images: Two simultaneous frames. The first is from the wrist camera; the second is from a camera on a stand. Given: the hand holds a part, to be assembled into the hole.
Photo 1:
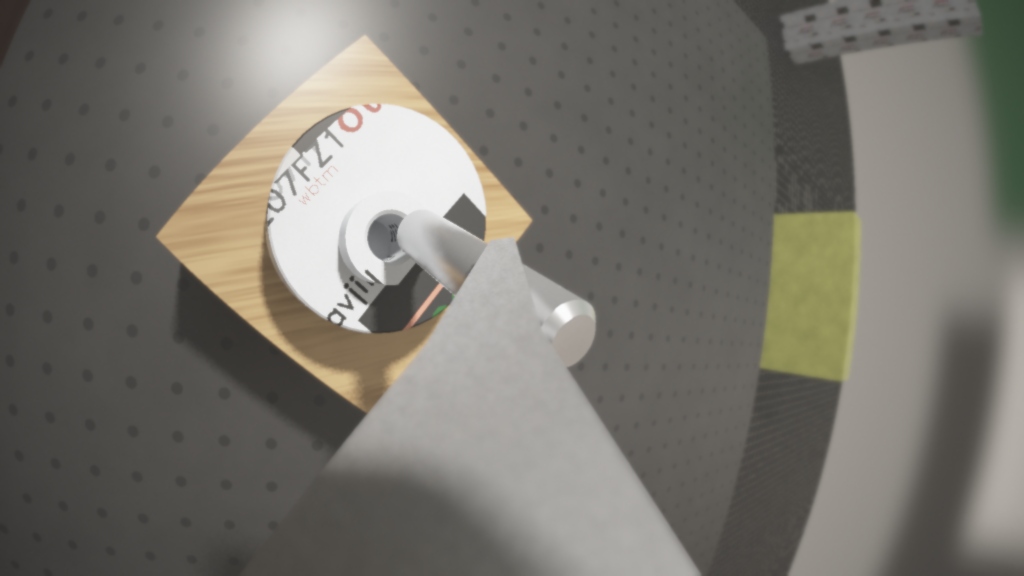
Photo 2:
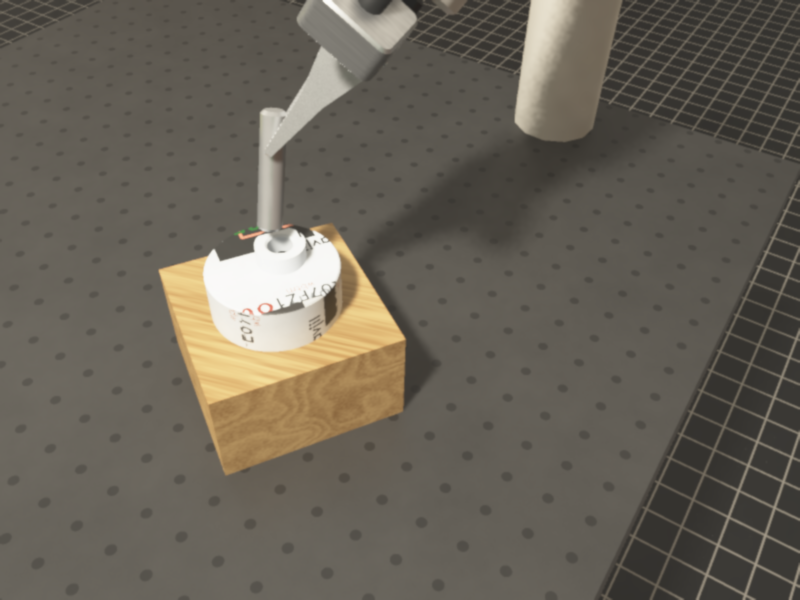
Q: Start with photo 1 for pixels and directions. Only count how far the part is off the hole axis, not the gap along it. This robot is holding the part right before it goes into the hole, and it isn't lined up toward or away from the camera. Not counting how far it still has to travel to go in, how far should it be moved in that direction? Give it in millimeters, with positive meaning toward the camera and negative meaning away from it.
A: +5.0 mm
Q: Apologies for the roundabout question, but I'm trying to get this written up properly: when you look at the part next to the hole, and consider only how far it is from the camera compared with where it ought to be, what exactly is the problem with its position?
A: It's too far from the camera
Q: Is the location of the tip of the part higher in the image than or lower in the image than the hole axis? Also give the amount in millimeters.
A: 0.4 mm higher
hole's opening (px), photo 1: [391, 237]
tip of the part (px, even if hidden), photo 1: [417, 231]
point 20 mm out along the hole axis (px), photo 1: [413, 233]
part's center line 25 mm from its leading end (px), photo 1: [455, 258]
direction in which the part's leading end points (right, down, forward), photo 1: [-0.56, -0.38, 0.73]
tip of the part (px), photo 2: [269, 228]
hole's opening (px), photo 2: [279, 243]
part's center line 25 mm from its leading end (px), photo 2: [271, 188]
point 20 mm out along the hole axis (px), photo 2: [276, 217]
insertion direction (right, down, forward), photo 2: [-0.02, 0.71, 0.70]
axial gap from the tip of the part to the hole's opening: 10.8 mm
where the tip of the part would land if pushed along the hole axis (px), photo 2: [271, 242]
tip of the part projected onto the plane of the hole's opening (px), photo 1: [405, 233]
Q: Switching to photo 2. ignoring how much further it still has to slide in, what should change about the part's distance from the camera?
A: make it closer
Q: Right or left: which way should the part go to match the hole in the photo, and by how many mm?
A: Right, 4.8 mm
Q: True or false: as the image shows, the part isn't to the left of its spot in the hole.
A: False
